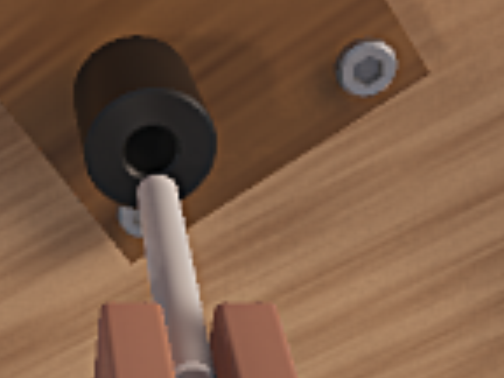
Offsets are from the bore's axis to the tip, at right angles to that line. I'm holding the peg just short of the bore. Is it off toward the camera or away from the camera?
It's off away from the camera.
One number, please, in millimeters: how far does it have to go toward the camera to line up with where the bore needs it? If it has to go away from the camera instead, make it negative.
+3.2 mm
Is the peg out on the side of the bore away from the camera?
Yes
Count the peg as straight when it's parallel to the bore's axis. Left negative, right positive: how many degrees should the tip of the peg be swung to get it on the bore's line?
-3°
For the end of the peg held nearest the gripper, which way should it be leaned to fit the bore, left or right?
right
